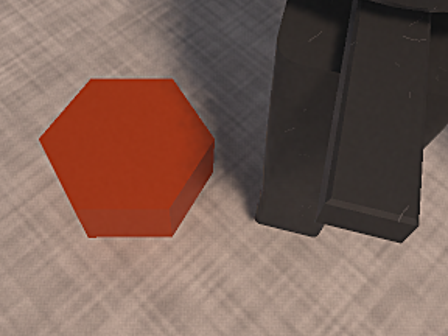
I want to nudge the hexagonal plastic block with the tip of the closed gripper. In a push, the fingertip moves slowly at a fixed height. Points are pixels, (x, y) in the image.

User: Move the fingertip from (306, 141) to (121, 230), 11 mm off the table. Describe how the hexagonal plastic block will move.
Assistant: It slides, and turns clockwise by about 50° (seen from above).
